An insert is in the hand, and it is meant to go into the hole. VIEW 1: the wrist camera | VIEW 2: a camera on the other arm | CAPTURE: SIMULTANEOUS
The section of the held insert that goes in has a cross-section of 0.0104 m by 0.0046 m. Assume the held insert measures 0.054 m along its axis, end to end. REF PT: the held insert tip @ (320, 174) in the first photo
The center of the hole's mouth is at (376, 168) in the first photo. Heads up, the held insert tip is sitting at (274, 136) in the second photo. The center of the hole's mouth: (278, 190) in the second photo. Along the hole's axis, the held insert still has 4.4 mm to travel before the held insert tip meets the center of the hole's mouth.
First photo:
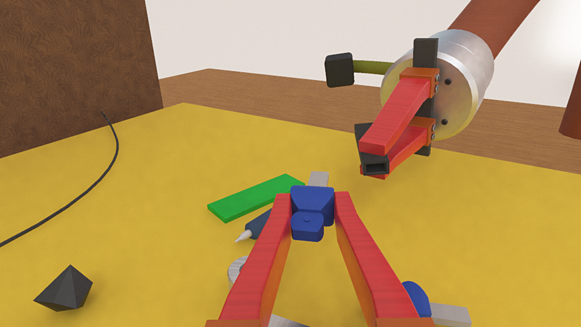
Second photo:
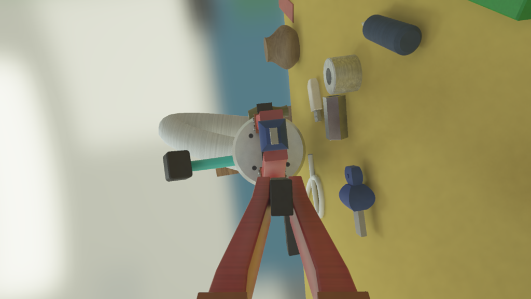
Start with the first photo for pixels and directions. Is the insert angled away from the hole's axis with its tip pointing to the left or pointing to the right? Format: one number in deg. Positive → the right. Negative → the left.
8
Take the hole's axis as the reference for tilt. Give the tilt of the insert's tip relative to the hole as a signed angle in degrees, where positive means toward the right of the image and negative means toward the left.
+8°
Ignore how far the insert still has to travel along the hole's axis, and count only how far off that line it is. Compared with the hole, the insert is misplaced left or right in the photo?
Left
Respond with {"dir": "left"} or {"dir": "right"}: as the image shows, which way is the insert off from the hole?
{"dir": "left"}
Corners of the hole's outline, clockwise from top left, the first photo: (366, 164), (386, 163), (386, 171), (366, 173)
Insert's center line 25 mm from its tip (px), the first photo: (314, 199)
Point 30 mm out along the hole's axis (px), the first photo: (384, 198)
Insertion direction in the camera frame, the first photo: [0.07, -0.51, 0.86]
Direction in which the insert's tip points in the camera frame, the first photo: [0.20, -0.51, 0.84]
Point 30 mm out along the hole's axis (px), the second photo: (277, 187)
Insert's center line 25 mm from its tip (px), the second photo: (273, 135)
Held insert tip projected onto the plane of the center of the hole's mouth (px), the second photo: (274, 135)
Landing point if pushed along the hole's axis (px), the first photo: (320, 170)
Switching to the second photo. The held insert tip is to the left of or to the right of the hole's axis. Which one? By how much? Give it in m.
0.0027 m left
